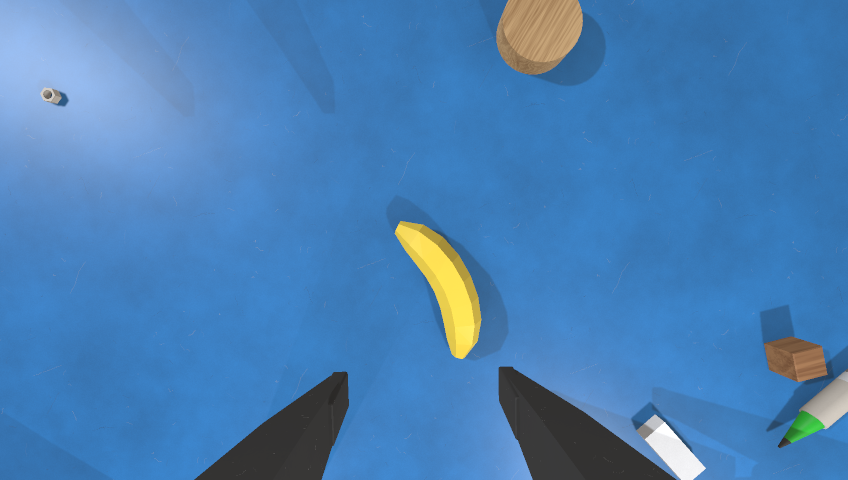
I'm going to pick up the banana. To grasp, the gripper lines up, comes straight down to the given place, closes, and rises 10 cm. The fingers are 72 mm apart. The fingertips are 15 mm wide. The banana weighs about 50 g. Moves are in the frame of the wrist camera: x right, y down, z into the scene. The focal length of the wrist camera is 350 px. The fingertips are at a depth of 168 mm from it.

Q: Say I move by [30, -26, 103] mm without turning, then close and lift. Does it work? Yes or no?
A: Yes

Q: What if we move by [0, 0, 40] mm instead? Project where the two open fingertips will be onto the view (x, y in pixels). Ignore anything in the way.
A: [363, 360] and [484, 356]
